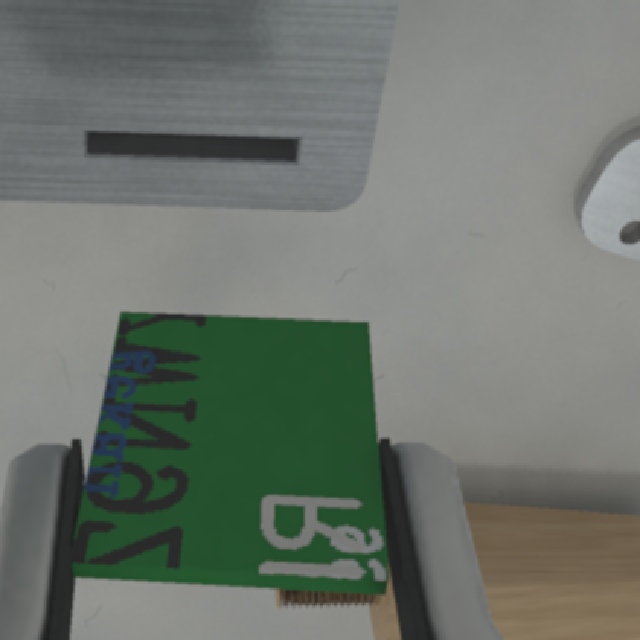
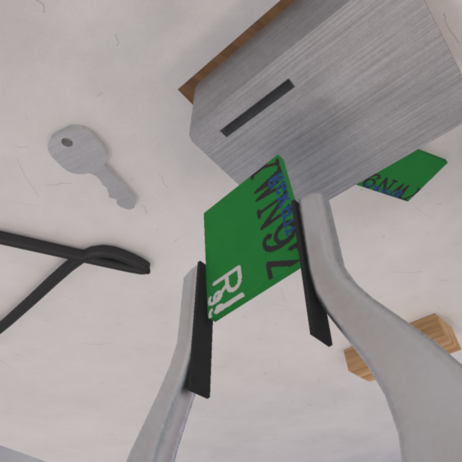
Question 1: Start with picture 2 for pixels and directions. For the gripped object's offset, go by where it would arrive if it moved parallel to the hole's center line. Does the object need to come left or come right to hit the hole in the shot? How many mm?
Right, 4.6 mm
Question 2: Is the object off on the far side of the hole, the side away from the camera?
Yes
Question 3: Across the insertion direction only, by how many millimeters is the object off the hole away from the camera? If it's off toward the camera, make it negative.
+2.2 mm
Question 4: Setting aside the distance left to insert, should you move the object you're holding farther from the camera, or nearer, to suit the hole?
Nearer
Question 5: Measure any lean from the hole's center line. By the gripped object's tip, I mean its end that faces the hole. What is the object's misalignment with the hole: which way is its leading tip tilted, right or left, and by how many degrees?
Left, 4 degrees
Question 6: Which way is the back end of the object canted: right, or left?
It's canted right.
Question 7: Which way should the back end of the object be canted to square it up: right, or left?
It should be canted left.
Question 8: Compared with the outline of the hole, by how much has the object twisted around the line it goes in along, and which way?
Anticlockwise, 3°.
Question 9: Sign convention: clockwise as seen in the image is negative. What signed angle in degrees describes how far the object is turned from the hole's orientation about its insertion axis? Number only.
3
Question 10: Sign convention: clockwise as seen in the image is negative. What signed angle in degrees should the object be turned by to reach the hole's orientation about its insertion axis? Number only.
-3
